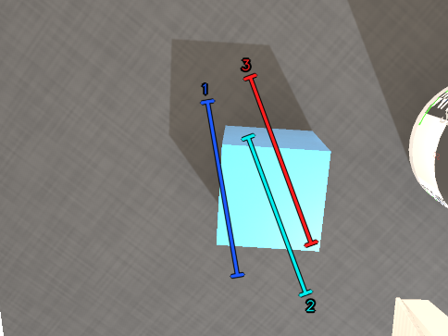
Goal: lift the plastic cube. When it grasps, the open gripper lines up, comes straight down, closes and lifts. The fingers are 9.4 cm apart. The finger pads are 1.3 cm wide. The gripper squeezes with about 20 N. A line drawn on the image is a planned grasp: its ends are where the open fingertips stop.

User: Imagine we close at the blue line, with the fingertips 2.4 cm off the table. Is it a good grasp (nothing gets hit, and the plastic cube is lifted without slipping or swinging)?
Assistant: Yes
